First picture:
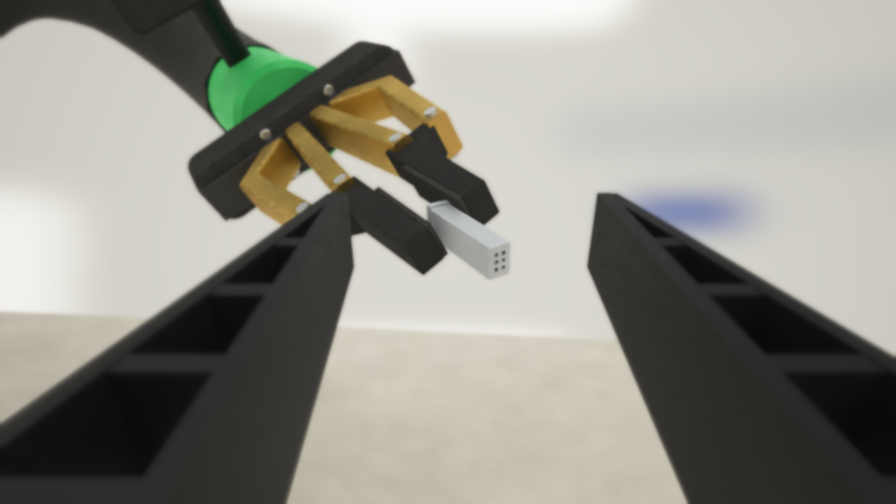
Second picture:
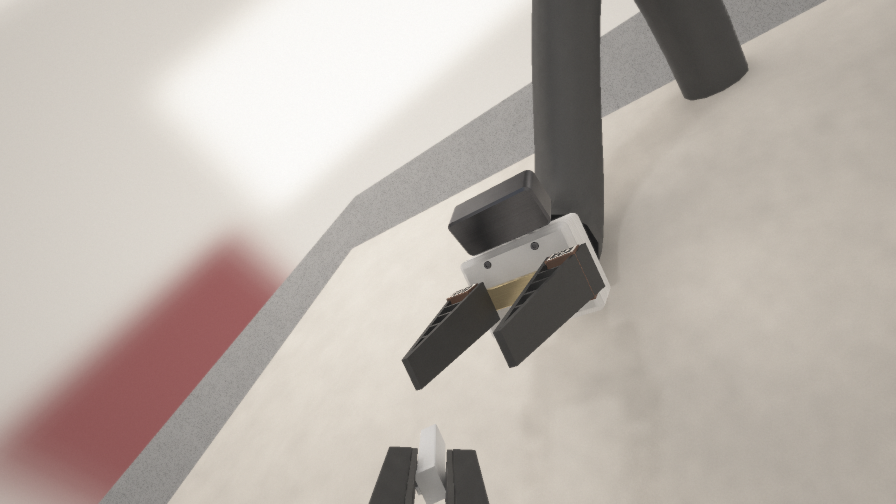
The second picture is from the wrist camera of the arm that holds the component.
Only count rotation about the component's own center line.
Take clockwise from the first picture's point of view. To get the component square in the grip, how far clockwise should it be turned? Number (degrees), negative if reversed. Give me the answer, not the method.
-27
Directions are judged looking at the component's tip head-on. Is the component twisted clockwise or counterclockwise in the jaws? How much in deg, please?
27 degrees clockwise
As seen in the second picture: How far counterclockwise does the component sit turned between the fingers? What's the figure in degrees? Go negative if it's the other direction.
27
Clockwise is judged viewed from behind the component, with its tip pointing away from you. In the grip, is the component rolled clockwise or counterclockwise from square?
counterclockwise
